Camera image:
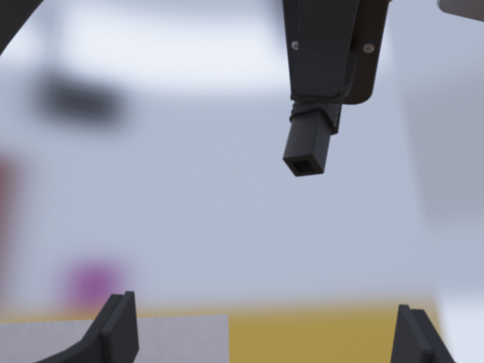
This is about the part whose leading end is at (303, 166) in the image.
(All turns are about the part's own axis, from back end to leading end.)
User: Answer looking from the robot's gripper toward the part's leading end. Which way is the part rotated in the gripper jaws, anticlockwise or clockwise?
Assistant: Clockwise
